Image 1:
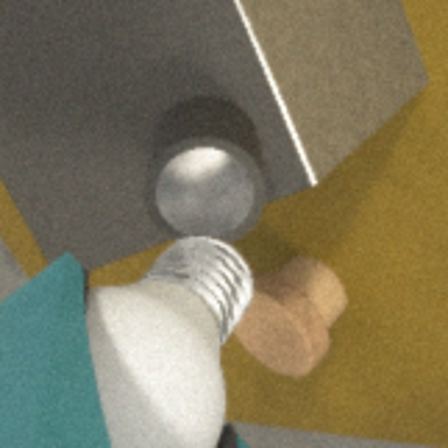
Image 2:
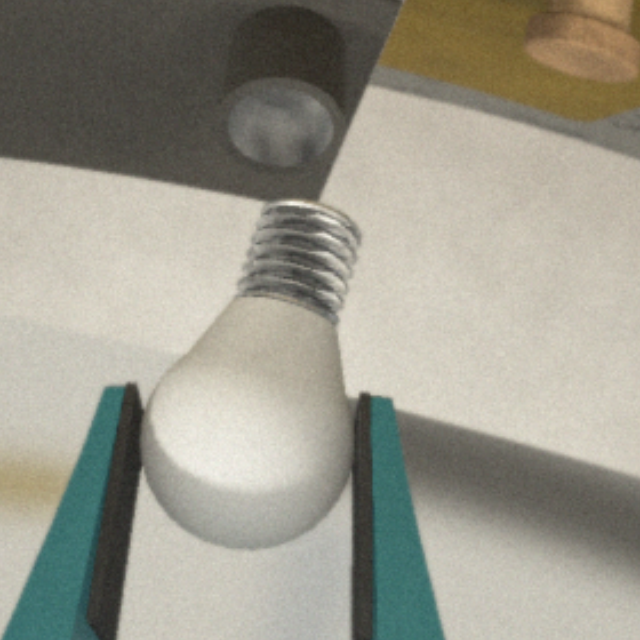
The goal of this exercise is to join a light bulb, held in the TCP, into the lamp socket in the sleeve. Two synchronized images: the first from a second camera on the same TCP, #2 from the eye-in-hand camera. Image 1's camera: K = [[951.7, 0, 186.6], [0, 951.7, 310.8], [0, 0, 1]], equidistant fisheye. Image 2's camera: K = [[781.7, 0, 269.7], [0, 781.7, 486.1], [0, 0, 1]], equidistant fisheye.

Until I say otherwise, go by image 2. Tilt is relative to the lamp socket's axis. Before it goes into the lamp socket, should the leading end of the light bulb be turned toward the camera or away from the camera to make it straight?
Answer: away
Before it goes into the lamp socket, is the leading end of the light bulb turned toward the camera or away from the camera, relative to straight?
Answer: toward
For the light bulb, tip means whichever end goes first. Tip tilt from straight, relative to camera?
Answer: 18° toward the camera.
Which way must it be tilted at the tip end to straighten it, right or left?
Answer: left
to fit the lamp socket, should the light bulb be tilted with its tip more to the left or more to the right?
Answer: left
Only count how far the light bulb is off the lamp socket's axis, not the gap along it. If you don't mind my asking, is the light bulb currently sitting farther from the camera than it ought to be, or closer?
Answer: farther
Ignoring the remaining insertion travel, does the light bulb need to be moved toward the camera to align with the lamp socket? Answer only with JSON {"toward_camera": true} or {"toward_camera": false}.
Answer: {"toward_camera": true}
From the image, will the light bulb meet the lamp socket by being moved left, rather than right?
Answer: Yes
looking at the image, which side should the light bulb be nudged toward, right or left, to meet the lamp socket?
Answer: left
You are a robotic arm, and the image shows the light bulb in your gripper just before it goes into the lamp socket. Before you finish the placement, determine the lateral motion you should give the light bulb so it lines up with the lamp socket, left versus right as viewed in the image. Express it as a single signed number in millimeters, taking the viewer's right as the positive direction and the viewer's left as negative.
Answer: -6.3 mm
